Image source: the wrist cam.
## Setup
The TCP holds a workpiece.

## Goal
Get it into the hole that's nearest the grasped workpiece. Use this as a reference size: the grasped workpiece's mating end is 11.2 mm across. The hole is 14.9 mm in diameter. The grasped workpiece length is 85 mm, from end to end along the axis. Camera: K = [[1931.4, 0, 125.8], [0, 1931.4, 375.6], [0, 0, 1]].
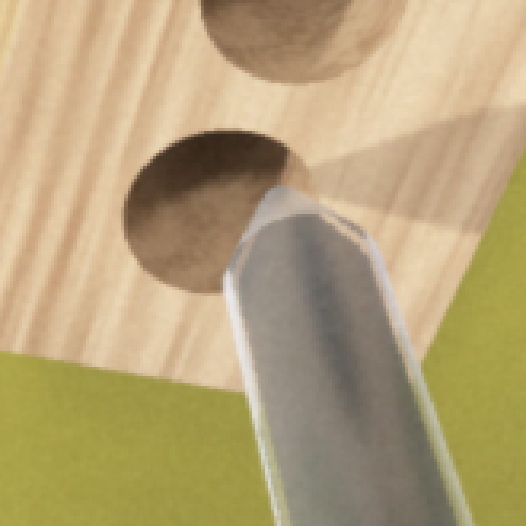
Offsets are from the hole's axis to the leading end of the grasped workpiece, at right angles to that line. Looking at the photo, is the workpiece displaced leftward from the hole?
No

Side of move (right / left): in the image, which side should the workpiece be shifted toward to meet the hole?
Left

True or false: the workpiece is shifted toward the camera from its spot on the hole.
True

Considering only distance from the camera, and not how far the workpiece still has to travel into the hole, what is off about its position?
It is too close to the camera

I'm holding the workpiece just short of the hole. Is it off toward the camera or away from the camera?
It's off toward the camera.
